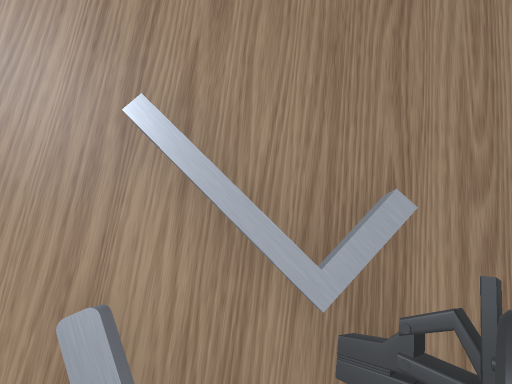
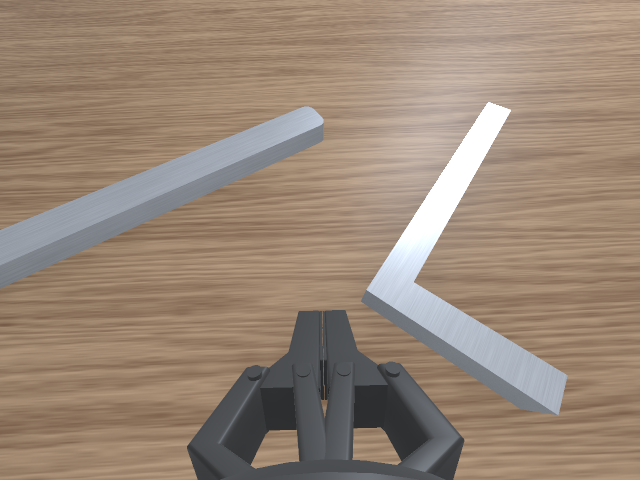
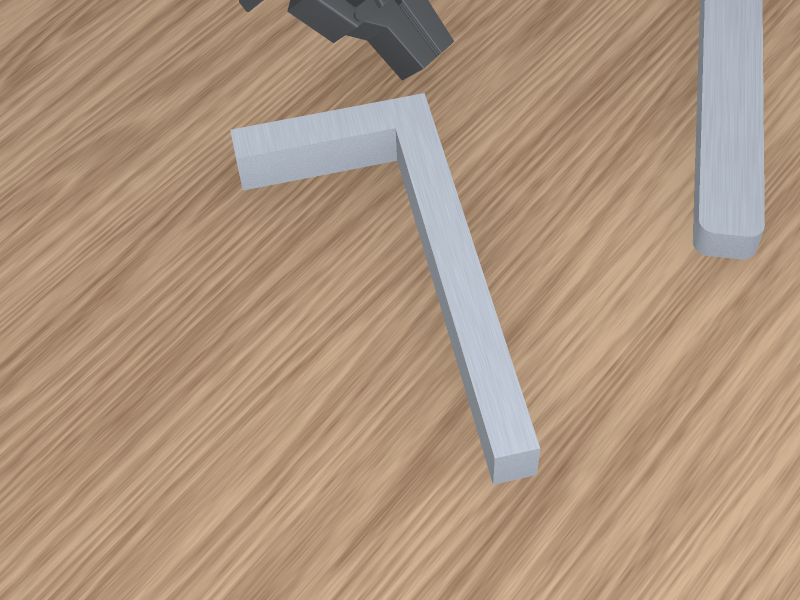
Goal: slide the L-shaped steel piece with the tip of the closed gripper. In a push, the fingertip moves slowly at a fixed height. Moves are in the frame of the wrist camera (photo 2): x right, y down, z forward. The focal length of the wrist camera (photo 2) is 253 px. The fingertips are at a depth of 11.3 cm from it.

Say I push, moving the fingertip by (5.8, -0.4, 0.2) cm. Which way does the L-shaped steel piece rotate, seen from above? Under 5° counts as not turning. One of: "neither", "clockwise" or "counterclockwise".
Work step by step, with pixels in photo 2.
The push goes from (322, 328) to (451, 317).
In photo 2, it goes mostly right.
The center of mass is at (450, 226).
The push's line passes below the center of mass.
Pushing right, below the center of mass, turns it counterclockwise.
Answer: counterclockwise
